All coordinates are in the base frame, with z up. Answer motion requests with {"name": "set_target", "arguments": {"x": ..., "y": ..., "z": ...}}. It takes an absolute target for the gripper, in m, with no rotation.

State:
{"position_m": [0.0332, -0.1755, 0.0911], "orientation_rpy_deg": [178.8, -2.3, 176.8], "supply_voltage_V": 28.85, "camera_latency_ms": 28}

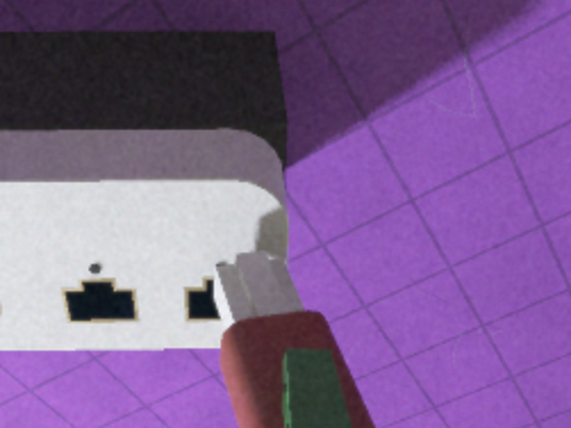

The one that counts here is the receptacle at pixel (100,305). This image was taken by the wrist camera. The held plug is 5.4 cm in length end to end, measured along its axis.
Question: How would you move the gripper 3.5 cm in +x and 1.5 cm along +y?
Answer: {"name": "set_target", "arguments": {"x": 0.0682, "y": -0.1605, "z": 0.0911}}
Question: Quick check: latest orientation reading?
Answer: [178.8, -2.3, 176.8]
